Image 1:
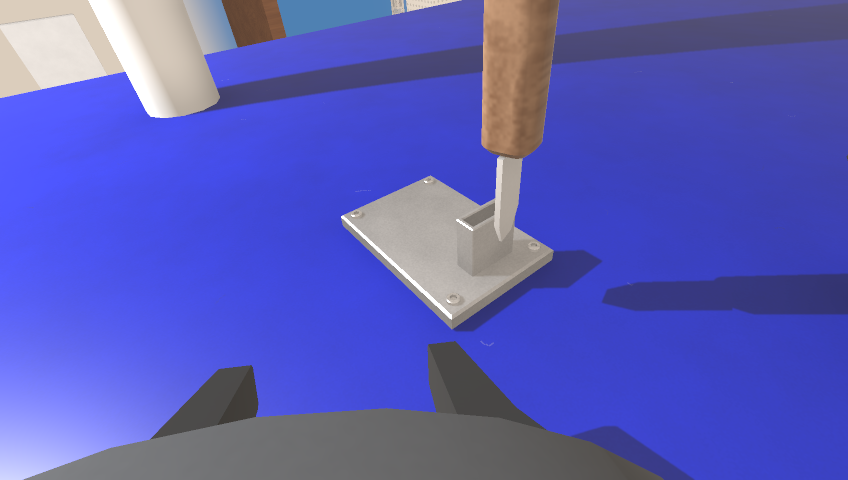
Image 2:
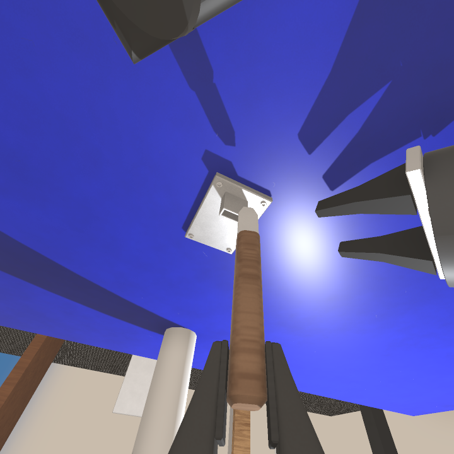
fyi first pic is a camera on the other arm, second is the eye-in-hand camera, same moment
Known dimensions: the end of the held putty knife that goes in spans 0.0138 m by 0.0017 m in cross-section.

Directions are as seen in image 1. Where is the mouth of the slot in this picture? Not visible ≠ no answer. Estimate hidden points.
(486, 212)
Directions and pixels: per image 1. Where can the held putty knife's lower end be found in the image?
(505, 235)
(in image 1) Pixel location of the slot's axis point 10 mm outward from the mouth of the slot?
(487, 187)
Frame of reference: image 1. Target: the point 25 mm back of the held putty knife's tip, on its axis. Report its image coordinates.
(509, 165)
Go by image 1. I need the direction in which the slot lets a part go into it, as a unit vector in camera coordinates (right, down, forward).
[0.06, 0.77, 0.63]
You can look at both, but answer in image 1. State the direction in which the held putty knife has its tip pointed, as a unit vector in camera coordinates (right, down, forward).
[0.06, 0.77, 0.63]
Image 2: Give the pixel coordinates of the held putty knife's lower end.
(248, 207)
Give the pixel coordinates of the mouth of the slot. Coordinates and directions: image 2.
(233, 216)
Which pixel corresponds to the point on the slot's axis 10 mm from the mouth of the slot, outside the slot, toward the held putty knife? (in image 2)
(232, 225)
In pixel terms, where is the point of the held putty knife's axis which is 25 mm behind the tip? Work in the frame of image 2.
(248, 231)
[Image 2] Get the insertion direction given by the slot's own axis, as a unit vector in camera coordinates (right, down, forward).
[0.06, -0.66, 0.75]
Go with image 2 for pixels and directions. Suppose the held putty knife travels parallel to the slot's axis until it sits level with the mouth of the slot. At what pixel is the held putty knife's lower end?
(248, 206)
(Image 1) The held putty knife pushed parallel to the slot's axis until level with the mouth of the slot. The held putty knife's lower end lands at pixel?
(505, 237)
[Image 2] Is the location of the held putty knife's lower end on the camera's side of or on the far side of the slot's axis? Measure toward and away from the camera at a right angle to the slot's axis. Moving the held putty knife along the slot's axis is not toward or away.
Camera's side
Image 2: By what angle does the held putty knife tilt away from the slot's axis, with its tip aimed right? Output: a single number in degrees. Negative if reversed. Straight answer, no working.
0
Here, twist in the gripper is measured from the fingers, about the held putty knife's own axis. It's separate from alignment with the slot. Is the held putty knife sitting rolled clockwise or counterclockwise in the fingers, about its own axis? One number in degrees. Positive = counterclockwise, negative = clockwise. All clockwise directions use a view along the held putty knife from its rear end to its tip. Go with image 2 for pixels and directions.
-10
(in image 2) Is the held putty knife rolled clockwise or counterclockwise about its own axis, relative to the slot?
Counterclockwise
